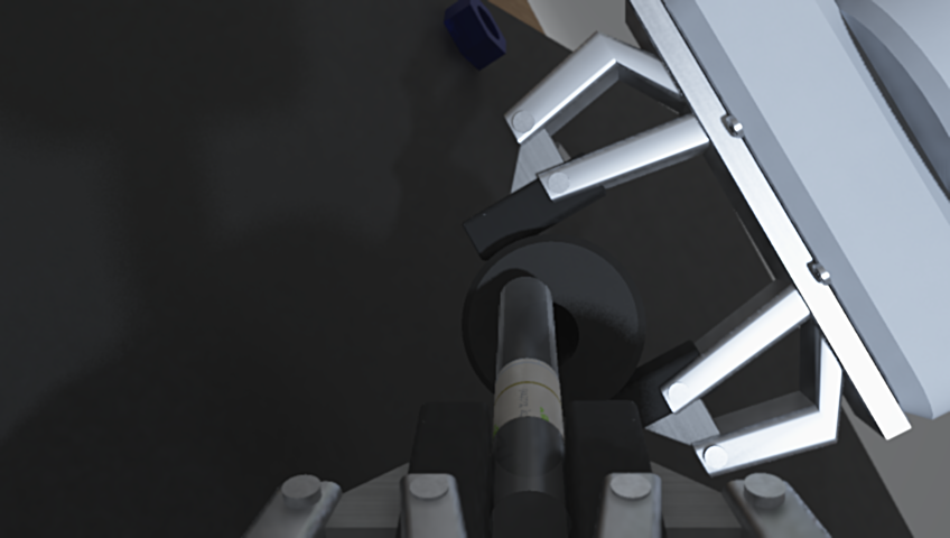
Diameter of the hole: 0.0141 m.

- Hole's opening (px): x=544, y=335
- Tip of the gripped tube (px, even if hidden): x=525, y=298
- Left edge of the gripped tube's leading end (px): x=502, y=299
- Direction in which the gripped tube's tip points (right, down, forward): [0.06, -0.38, 0.92]

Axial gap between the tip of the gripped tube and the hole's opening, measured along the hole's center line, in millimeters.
Can't tell exactly when looking along the axis: about 0 to 14 mm. A look from the side would settle it.
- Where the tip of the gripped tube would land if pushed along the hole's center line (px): x=527, y=297

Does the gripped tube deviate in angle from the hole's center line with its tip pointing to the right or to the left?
Left

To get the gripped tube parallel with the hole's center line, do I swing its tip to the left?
No

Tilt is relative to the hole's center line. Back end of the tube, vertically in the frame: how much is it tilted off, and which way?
20.9°, down

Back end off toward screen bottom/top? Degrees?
Toward screen bottom, 20.9°

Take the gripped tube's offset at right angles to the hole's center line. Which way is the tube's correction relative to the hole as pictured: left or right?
Right

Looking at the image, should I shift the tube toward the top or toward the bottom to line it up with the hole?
Shift it toward the bottom of the image.

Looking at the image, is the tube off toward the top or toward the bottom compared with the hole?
It's off toward the top of the image.

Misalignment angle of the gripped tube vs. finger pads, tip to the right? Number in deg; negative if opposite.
0.0
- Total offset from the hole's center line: 8.5 mm
